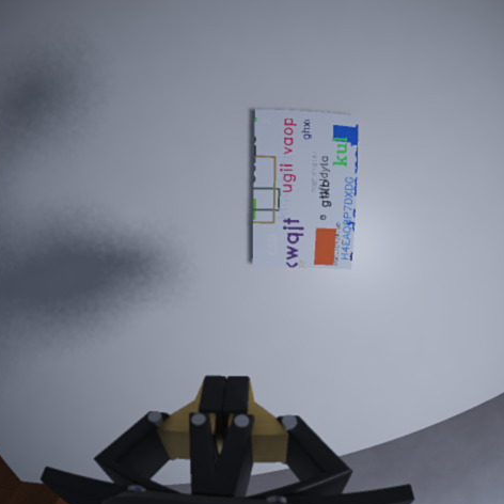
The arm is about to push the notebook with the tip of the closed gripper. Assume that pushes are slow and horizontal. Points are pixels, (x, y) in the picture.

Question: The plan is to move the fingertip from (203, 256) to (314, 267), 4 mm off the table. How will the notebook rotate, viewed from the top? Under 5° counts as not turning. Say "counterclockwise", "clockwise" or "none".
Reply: counterclockwise
